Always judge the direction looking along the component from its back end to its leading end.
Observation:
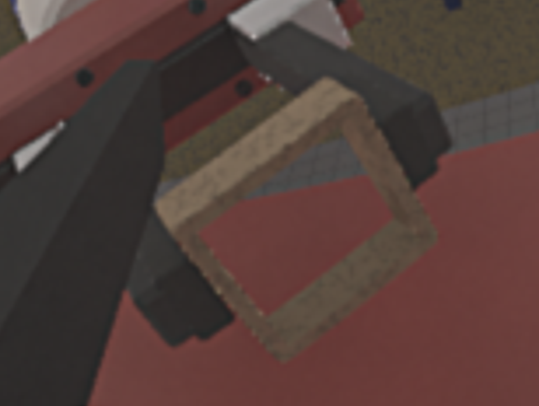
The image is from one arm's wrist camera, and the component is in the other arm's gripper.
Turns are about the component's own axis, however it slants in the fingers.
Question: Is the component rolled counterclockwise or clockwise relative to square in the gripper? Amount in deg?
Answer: Clockwise, 2°
